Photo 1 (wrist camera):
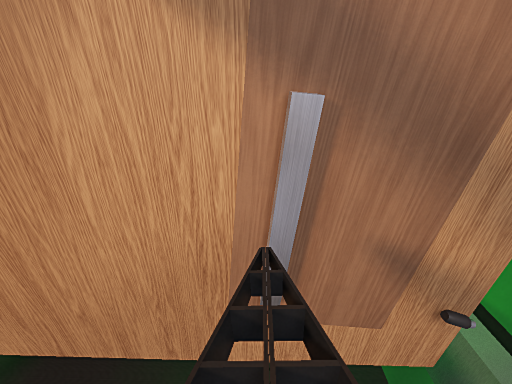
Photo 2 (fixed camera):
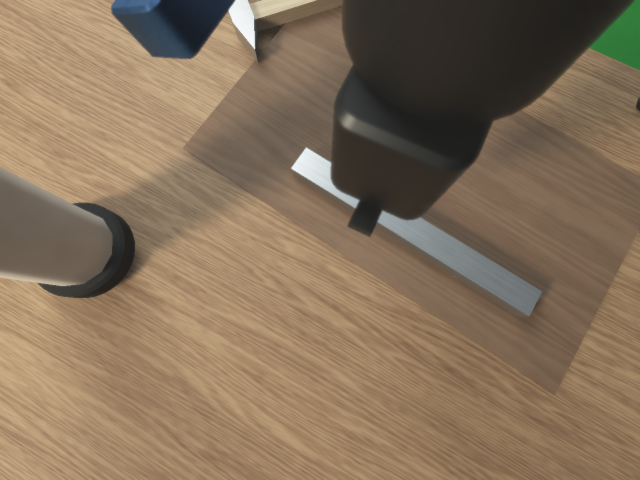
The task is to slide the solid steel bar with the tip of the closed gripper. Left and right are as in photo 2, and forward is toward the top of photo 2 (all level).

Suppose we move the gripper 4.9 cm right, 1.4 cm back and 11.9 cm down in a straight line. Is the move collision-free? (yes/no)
no
